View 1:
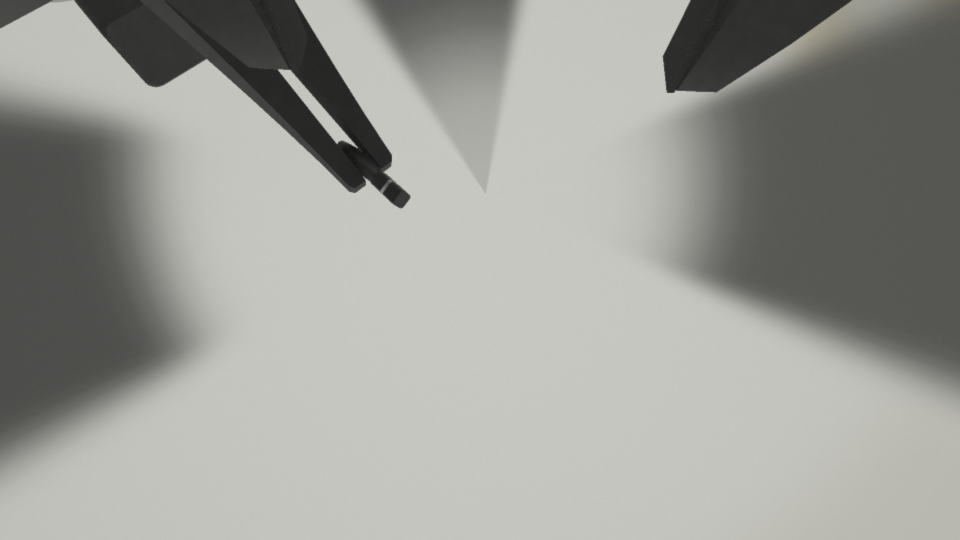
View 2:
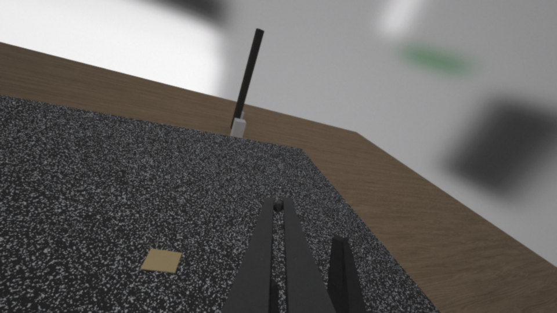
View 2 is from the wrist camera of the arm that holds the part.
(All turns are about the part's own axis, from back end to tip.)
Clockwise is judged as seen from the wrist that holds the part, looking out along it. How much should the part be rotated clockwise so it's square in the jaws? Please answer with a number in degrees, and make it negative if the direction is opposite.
-23
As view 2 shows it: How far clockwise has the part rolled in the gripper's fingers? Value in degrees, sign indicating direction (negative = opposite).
23
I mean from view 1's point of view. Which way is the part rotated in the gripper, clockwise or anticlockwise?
anticlockwise
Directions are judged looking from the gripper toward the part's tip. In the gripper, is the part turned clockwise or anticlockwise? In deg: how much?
23° clockwise
